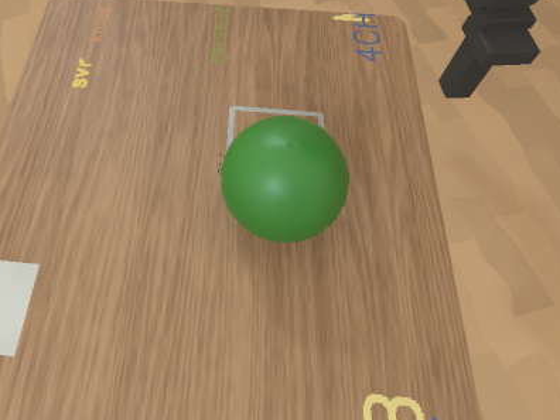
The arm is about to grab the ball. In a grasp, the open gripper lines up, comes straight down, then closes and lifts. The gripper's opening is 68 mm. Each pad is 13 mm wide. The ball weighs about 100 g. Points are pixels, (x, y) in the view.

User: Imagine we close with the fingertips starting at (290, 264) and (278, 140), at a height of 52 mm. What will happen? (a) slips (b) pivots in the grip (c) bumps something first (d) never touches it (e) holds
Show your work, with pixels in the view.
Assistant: Way in: a finger hits the ball at (291, 125).
Answer: c
